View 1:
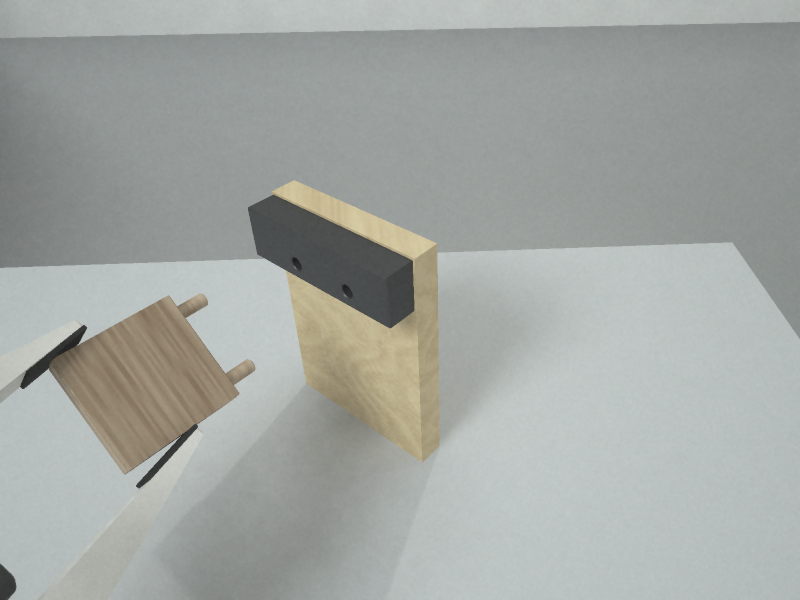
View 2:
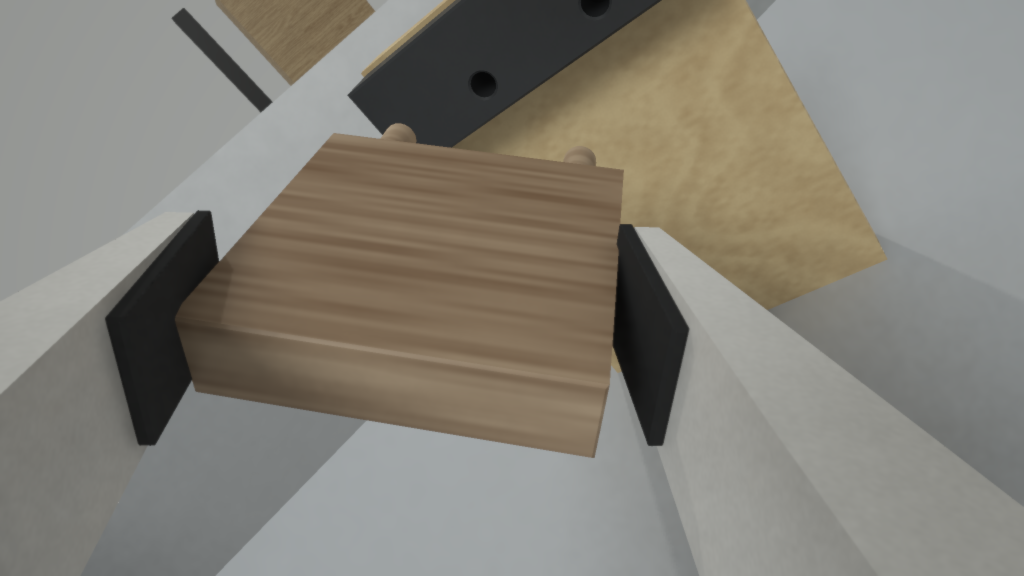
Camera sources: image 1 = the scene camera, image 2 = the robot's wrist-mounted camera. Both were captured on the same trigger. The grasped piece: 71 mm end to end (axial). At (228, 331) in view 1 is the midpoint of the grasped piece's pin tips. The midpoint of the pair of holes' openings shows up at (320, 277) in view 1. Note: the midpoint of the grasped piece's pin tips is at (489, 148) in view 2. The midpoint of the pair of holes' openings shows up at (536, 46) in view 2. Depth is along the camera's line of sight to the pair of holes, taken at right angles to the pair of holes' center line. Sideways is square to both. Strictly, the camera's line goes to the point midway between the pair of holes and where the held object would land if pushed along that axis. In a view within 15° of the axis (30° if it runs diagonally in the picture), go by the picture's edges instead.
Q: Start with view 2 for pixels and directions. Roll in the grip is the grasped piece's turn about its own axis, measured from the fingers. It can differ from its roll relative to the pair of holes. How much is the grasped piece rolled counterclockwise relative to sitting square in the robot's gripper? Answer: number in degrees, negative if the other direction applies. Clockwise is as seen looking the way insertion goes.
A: +1
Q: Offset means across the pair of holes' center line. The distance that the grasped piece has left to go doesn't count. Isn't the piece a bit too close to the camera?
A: No
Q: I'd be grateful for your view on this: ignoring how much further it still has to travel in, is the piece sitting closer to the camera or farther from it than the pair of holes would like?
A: farther
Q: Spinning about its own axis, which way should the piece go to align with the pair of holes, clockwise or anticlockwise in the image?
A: It should go anticlockwise.
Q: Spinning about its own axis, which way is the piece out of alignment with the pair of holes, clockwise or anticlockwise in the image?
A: It's out clockwise.
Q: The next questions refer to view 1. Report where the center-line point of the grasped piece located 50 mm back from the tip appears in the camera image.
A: (133, 390)
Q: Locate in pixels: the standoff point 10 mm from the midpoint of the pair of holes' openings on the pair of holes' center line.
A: (306, 286)
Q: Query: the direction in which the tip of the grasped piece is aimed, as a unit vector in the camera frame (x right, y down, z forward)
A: [0.67, -0.48, 0.57]
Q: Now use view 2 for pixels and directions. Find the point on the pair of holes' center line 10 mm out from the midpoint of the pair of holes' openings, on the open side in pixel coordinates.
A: (531, 58)
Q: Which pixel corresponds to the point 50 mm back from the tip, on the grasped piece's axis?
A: (428, 291)
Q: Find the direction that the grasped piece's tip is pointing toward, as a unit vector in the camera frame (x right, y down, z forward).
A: [0.16, -0.59, 0.79]
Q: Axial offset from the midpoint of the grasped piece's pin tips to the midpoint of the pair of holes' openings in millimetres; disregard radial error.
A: 55.5 mm
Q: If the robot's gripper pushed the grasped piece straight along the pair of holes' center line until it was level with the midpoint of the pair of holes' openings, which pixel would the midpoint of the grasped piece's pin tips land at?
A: (527, 60)
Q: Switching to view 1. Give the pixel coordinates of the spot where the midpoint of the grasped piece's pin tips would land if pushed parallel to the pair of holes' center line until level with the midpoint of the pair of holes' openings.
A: (315, 277)
